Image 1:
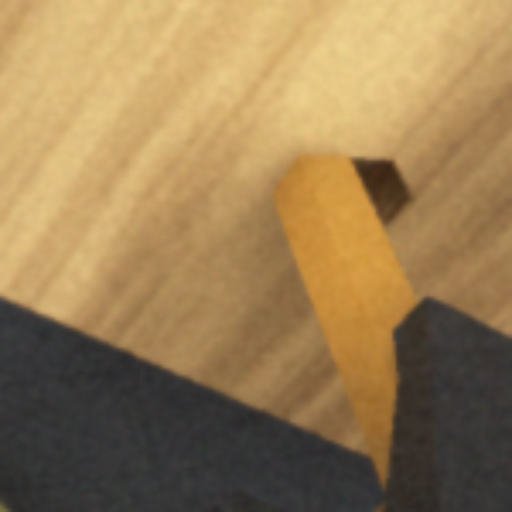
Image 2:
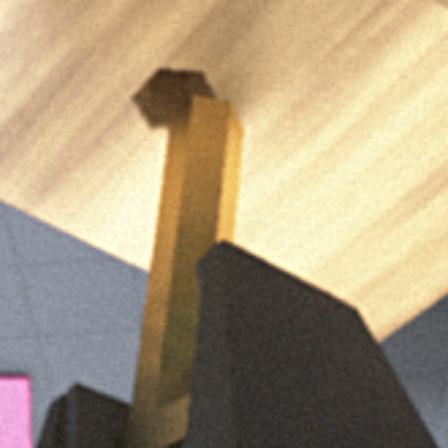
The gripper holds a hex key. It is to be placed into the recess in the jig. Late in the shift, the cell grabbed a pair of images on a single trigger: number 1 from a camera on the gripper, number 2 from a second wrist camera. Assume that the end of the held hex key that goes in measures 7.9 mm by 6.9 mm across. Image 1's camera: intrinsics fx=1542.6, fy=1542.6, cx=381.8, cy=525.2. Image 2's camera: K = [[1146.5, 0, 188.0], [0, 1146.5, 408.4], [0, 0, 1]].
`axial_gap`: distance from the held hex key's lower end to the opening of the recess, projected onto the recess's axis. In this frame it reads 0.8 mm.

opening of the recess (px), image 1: (359, 199)
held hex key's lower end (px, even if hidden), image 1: (318, 190)
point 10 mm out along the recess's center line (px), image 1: (372, 280)
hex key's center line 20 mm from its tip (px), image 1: (379, 333)
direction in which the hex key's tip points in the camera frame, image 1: [-0.25, -0.66, 0.71]
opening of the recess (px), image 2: (175, 100)
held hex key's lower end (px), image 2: (207, 118)
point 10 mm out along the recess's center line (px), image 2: (179, 167)
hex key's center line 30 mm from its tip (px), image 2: (179, 363)
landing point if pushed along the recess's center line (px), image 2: (207, 113)
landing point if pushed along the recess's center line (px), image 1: (317, 184)
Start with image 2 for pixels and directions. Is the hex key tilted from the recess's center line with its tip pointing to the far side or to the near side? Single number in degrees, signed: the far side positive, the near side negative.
-6
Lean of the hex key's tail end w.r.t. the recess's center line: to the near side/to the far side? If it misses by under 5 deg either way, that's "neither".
far side
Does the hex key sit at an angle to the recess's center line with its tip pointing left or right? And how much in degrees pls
right, 8 deg
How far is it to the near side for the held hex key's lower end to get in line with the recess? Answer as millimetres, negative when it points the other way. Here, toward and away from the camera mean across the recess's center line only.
1.9
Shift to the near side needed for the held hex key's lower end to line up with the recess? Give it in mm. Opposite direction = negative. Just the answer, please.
1.9
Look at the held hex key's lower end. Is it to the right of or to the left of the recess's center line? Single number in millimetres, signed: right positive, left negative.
3.2
